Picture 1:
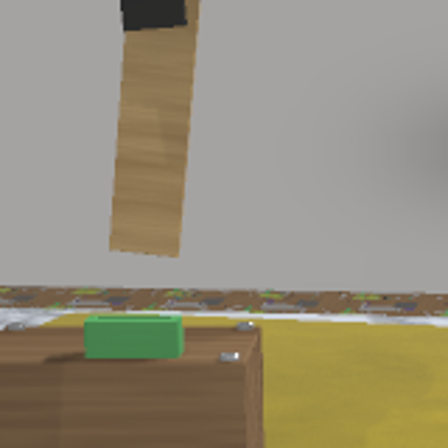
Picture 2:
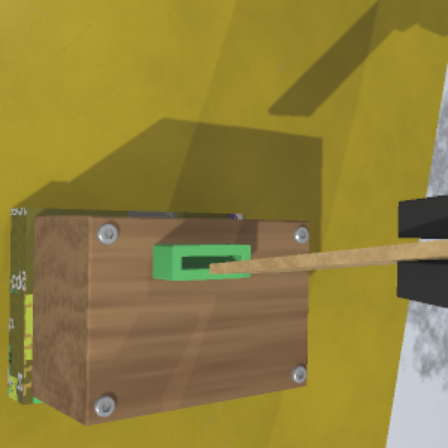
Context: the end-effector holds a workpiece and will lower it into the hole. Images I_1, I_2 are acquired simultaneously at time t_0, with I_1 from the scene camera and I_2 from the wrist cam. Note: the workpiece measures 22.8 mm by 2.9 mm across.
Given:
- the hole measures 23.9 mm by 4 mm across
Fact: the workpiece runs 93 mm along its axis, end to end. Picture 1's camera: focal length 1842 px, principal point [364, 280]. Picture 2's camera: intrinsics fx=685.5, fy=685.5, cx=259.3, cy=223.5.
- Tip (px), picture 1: [144, 252]
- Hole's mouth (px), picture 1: [133, 318]
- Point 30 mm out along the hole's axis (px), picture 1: [130, 227]
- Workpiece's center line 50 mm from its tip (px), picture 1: [155, 102]
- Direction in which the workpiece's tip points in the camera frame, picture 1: [-0.11, 0.96, 0.27]
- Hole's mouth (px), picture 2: [213, 262]
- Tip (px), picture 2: [243, 268]
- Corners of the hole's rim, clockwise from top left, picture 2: [182, 256], [242, 255], [242, 267], [181, 269]
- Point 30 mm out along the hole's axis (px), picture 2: [271, 267]
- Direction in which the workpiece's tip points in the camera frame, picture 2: [-0.52, 0.10, 0.85]
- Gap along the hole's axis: 21.5 mm
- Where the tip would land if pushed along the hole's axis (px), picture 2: [202, 264]
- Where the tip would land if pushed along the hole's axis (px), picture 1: [146, 317]

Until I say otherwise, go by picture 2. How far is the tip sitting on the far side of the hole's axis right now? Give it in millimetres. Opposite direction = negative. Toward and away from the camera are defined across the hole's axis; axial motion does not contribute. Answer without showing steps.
-3.9

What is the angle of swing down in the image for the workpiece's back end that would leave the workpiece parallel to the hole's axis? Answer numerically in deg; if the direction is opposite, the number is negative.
5

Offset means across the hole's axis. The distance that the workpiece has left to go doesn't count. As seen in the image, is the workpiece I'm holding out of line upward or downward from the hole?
downward

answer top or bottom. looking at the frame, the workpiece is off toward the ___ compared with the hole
bottom

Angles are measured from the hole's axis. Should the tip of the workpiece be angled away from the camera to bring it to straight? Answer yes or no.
no
